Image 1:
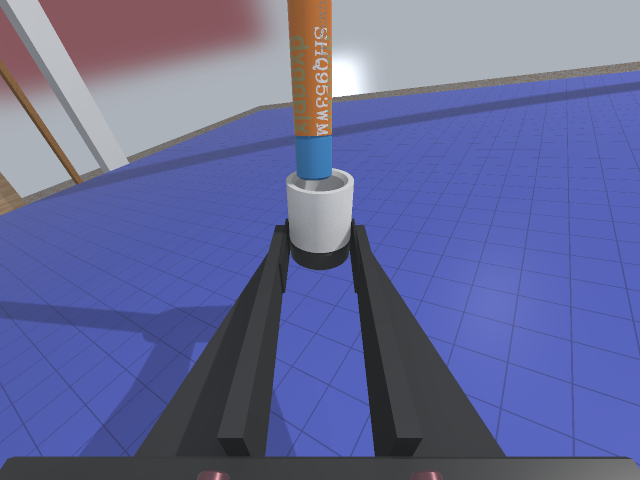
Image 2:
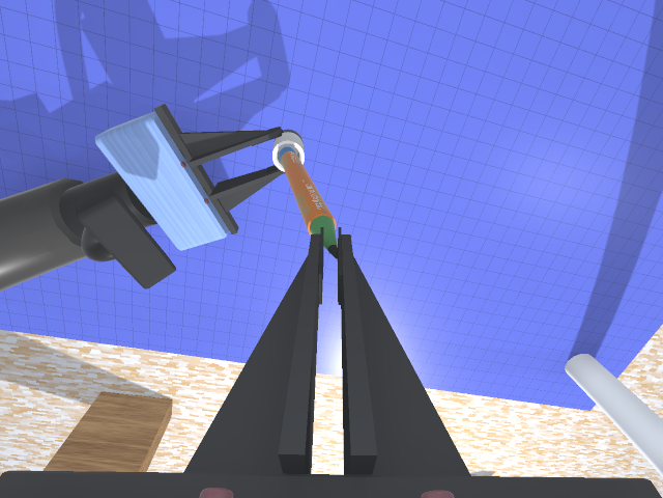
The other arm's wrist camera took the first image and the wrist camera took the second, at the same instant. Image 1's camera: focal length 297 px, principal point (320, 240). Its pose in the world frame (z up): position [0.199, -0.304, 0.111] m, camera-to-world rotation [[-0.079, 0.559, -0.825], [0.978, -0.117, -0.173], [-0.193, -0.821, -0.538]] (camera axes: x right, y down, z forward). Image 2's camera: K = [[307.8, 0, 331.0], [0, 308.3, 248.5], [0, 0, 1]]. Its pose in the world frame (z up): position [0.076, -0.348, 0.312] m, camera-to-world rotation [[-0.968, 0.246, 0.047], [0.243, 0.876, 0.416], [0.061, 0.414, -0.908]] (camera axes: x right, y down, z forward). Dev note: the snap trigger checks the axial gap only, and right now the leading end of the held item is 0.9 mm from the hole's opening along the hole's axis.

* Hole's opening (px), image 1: (320, 179)
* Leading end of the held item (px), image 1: (314, 176)
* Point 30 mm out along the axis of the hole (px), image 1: (320, 84)
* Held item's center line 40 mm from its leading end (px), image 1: (310, 41)
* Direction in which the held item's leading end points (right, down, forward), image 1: [0.02, 0.90, 0.43]
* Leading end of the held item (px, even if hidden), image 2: (287, 155)
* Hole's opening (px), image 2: (288, 157)
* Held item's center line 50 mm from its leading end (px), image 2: (297, 176)
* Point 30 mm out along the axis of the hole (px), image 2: (288, 172)
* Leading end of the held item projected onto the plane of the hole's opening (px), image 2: (287, 154)
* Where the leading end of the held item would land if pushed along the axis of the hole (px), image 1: (314, 179)
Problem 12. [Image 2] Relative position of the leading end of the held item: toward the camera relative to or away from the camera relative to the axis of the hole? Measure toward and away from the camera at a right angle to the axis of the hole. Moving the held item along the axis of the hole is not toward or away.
Toward
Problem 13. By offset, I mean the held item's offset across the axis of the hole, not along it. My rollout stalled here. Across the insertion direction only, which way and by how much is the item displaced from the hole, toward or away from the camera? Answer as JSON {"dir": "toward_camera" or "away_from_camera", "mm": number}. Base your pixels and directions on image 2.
{"dir": "toward_camera", "mm": 1.8}
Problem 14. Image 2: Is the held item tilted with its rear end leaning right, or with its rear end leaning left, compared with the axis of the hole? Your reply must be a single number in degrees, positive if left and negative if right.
-7
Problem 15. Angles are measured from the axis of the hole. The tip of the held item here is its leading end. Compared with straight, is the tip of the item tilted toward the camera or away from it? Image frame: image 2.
The tip is tilted 5° away from the camera.
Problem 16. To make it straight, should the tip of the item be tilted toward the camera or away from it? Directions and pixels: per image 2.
The tip should be tilted 5° toward the camera.
